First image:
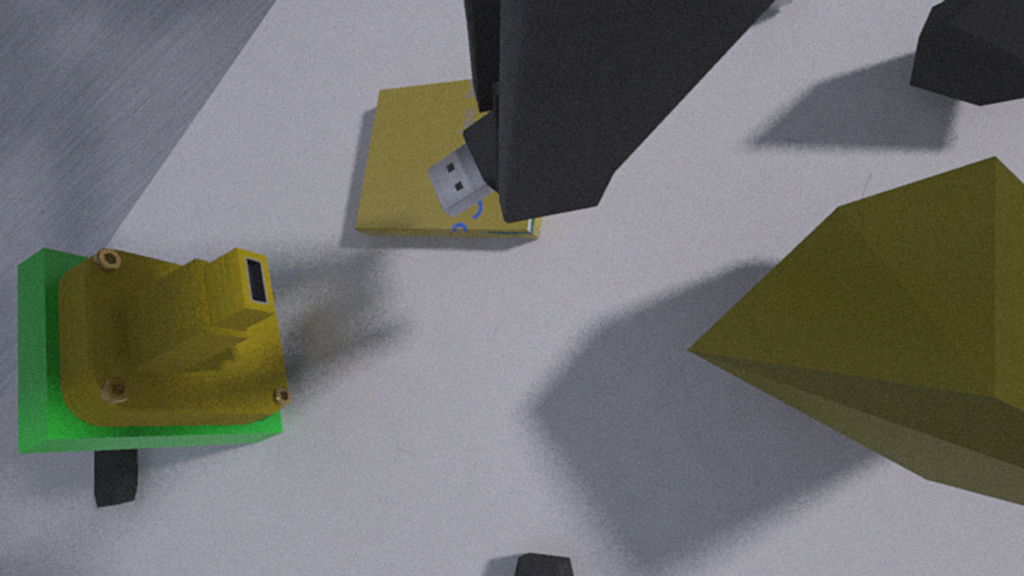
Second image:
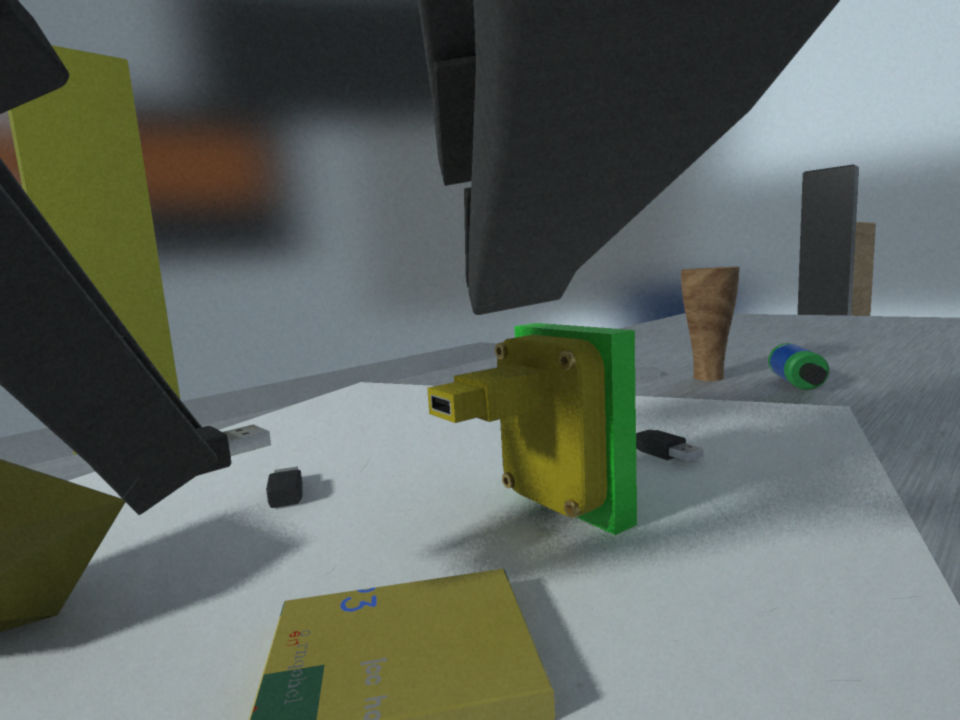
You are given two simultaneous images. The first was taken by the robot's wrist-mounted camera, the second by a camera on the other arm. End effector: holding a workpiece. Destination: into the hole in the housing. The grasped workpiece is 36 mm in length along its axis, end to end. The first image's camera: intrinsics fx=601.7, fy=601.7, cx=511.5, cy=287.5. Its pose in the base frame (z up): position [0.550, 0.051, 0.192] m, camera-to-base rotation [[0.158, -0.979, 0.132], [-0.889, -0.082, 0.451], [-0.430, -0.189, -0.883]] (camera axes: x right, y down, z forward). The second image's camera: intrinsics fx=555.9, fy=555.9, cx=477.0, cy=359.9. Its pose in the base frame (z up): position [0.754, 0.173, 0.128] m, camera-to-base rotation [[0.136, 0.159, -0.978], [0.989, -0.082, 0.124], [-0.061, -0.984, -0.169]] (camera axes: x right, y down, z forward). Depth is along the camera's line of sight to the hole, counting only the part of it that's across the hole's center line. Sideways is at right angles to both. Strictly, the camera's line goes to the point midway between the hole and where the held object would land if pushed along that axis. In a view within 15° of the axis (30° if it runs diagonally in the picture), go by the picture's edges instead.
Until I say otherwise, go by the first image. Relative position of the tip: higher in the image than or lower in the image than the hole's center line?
lower
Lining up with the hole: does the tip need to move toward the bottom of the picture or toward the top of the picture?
up
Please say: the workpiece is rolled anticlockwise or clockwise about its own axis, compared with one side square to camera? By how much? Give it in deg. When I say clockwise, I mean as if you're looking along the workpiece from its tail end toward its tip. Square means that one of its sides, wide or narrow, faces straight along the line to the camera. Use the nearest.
33.8° clockwise
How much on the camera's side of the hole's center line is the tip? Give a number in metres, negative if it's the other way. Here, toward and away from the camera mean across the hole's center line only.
0.0039
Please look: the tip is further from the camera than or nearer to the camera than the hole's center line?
nearer
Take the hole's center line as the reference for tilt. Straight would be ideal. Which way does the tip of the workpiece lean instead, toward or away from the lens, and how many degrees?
Toward the lens, 4.2°
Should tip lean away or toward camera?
away
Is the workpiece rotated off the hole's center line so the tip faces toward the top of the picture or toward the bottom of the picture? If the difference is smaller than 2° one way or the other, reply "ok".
down
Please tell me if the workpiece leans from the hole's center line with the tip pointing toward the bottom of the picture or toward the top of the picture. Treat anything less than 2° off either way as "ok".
down
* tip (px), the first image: x=439, y=194
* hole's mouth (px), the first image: x=256, y=280
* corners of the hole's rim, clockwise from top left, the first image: x=246, y=258, x=260, y=262, x=266, y=303, x=252, y=300
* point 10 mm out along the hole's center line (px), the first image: x=283, y=265
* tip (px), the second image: x=262, y=434
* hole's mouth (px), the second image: x=440, y=404
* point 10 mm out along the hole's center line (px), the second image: x=415, y=410
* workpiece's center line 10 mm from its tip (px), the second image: x=228, y=443
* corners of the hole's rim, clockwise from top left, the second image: x=431, y=395, x=449, y=401, x=450, y=414, x=432, y=408
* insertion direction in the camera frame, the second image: [0.81, -0.15, 0.56]
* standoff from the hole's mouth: 0.0597 m
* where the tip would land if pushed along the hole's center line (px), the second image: x=434, y=397
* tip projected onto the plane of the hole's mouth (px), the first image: x=252, y=293
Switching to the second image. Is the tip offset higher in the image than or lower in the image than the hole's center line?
higher
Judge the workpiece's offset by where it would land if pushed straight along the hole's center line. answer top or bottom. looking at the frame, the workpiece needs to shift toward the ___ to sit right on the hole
bottom
